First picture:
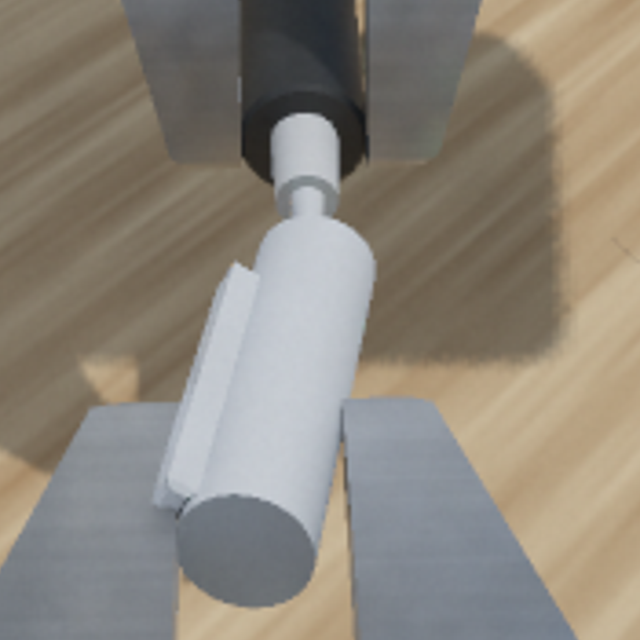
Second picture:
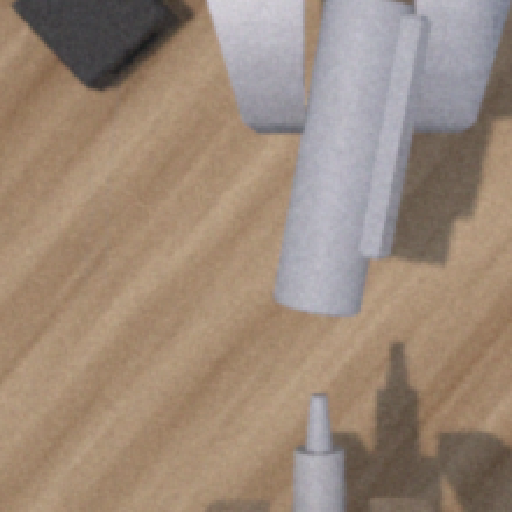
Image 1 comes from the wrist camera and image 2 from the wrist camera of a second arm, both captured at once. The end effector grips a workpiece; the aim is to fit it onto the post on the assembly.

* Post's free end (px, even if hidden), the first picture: (309, 244)
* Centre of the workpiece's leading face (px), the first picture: (316, 264)
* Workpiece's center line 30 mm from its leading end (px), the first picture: (259, 492)
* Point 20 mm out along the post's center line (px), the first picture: (316, 387)
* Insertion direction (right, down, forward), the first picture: [-0.03, -0.45, 0.89]
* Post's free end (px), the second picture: (318, 394)
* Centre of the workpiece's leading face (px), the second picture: (316, 305)
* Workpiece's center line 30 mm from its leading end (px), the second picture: (361, 54)
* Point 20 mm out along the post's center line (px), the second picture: (318, 233)
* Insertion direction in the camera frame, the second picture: [0.00, 1.00, 0.05]
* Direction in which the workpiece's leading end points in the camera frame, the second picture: [-0.18, 0.98, 0.10]
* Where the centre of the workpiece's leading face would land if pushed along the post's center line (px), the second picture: (316, 407)
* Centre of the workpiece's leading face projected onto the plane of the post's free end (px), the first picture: (312, 182)
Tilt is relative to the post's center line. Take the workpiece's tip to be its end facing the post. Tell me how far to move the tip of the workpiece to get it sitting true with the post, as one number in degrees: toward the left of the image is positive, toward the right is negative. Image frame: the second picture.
-10°
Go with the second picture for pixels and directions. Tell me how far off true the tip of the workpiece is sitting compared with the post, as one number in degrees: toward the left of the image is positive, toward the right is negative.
10°
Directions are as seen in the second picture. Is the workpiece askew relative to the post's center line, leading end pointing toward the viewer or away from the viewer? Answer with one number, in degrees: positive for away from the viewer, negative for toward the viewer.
+3
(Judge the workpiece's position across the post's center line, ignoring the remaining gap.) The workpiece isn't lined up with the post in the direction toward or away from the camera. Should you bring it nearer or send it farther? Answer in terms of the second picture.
Farther
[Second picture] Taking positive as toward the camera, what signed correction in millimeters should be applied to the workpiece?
-7.0 mm
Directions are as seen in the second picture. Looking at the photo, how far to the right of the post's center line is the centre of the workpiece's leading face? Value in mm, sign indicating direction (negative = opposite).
-0.3
